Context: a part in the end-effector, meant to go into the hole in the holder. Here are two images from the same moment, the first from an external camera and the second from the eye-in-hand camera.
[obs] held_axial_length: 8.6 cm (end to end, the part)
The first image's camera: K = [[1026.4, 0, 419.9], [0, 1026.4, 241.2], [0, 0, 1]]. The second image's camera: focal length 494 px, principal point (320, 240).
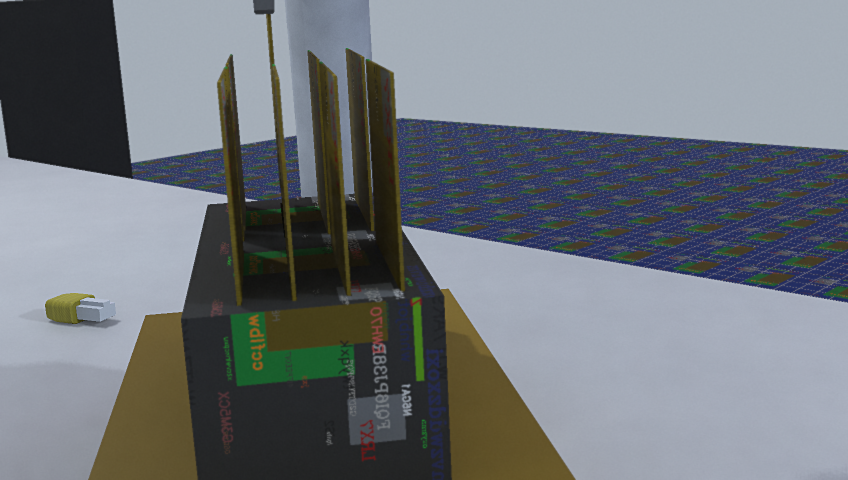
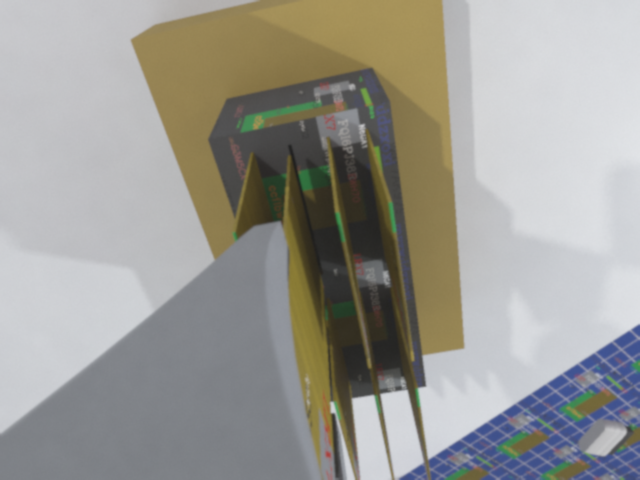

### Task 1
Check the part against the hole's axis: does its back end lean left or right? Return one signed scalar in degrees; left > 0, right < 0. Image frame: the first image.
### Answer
0
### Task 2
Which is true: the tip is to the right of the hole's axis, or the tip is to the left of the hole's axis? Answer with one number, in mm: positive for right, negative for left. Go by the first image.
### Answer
0.1
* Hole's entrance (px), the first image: (284, 219)
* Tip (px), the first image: (282, 192)
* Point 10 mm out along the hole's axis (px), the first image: (281, 188)
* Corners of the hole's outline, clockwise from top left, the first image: (280, 203), (283, 203), (288, 236), (284, 237)
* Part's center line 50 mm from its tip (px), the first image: (269, 32)
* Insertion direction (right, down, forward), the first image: [0.05, 0.97, 0.24]
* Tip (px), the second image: (307, 227)
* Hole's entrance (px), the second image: (307, 214)
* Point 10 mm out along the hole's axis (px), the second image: (307, 229)
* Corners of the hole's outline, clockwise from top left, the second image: (288, 147), (292, 147), (322, 272), (319, 273)
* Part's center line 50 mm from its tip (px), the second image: (308, 325)
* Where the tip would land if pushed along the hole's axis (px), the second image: (307, 214)
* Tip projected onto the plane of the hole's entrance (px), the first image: (284, 219)
